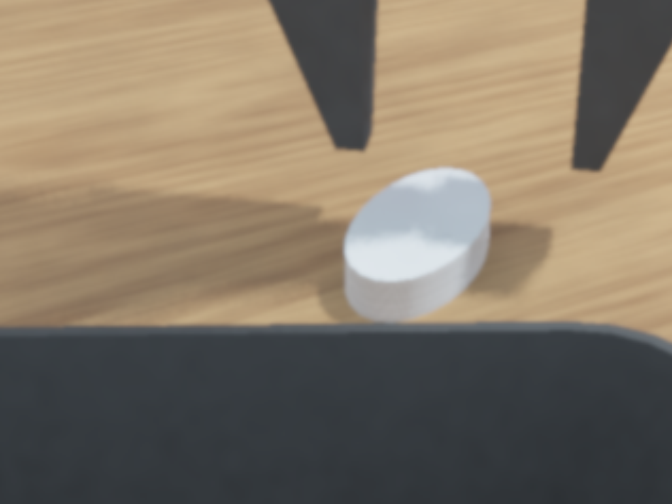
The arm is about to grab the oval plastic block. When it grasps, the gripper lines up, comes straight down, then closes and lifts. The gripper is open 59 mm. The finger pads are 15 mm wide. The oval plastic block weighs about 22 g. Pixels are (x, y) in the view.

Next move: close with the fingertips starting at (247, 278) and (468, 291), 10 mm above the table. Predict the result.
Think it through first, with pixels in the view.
Way in: clear.
The fingers overlap it by 3 mm from their tips.
They meet a corner or a slope.
That's too steep for friction to hold.
Answer: It slips out as the fingers close.
